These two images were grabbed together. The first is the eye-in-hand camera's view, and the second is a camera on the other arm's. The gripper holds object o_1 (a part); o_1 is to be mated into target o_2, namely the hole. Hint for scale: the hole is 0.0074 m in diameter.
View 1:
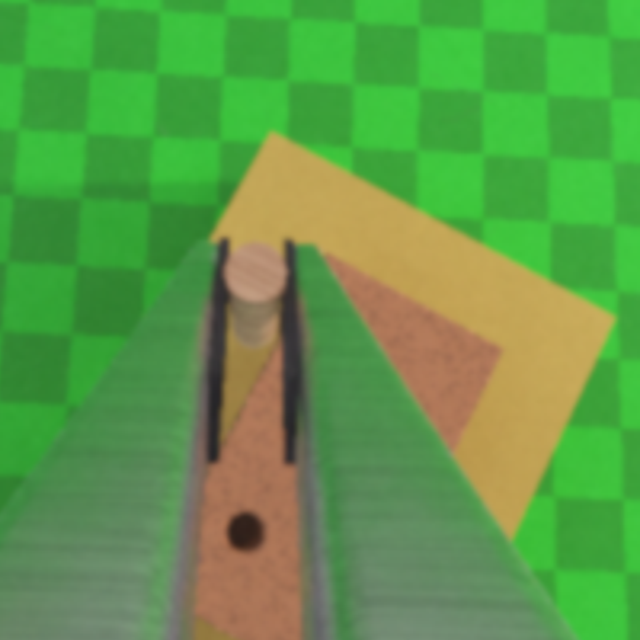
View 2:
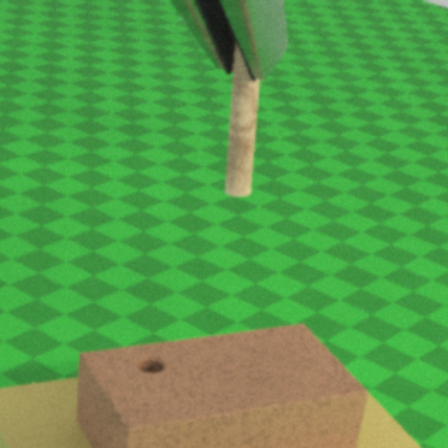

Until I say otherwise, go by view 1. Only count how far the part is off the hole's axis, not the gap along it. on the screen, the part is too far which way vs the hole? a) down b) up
b

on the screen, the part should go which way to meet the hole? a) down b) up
a

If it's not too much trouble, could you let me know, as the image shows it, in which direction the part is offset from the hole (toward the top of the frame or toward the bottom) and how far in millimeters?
Toward the top of the frame, 34.0 mm

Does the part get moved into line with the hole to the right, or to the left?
right

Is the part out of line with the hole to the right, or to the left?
left

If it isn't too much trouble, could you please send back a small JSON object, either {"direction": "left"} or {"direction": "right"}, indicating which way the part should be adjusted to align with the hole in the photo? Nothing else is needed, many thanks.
{"direction": "right"}

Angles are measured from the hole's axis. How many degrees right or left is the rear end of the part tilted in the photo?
4° left.
